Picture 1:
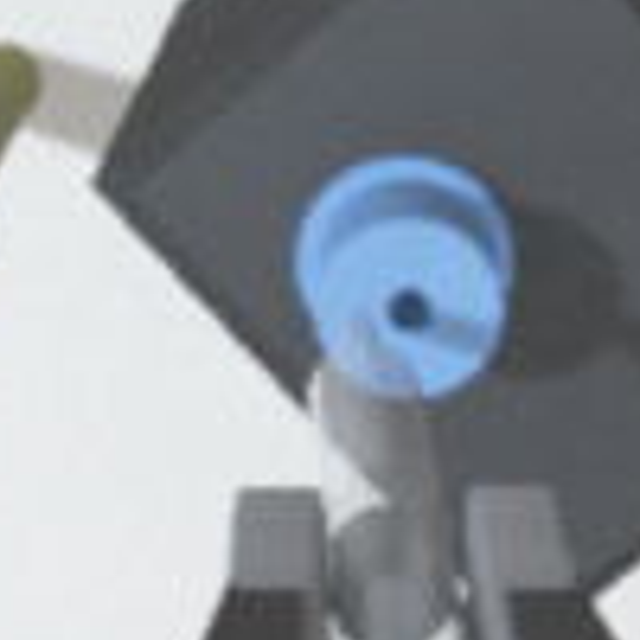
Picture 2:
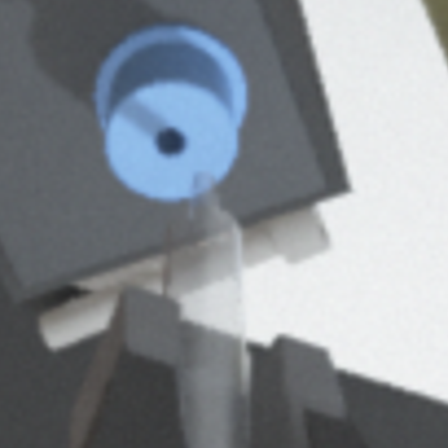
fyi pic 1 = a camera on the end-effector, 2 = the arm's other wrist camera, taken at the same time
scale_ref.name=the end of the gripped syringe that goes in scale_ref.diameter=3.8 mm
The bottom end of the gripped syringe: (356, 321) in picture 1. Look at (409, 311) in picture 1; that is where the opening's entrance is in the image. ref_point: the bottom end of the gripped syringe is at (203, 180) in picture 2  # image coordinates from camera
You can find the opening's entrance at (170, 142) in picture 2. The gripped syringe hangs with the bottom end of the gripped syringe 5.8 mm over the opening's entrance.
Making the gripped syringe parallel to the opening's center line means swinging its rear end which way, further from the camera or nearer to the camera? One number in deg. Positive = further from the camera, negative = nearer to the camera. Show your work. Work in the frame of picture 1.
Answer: If it were straight, the gripped syringe would be seen about 20° from end-on
It's seen about 22° from end-on
Its rear end leans 22 - 20 = 2° further from the camera, so its tip points nearer to the camera
=> -2
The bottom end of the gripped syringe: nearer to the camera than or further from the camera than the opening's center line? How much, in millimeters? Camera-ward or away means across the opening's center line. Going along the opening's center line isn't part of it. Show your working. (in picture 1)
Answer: Picture 1: tip at (356, 321), opening at (409, 311)
Picture 2: tip at (203, 180), opening at (170, 142)
Let g be the gap along the axis, d the offset away from picture 1's camera, and s the offset to the right in picture 1
s ≈ -5.1 mm
In picture 1 it looks 0.5 mm out along the axis: 0.33 g + 0.94 d + 0.04 s = 0.5
In picture 2 it looks 5.1 mm out along the axis: 0.44 g - 0.86 d - 0.26 s = 5.1
Solving: g = 6.0 mm, d = -1.3 mm
=> 1.3 mm nearer
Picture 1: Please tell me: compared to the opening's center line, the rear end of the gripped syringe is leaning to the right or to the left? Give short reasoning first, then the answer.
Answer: Tip at (356, 321)
50 mm back along its center line: (390, 594)
If it were straight, that would be at (359, 573)
The difference has a component of 29.8 px to the right
At about 14.85 px/mm, that's 29.8 / 14.85 = 2.0 mm
Its rear end leans asin(2.0 / 50) = 2° that way, so its tip points to the left
=> Right
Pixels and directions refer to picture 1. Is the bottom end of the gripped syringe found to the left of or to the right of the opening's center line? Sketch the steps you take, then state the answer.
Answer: Tip at (356, 321), opening at (409, 311)
Gap along the axis ≈ 5.8 mm
Pushed straight in, it lands at (356, 300)
Its miss has a component of 53.0 px to the left
Scale that way ≈ 10.44 px/mm
Offset = 53.0 / 10.44 = 5.1 mm
=> Left
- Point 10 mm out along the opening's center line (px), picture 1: (413, 348)
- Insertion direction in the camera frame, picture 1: [0.01, -0.27, 0.96]
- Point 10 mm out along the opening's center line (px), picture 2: (170, 176)
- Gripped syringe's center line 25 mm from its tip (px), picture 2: (203, 272)
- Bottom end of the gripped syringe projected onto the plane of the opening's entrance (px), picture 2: (202, 160)
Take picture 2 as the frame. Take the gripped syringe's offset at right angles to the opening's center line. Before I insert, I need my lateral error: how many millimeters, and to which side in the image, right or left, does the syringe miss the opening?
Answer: 4.4 mm, right
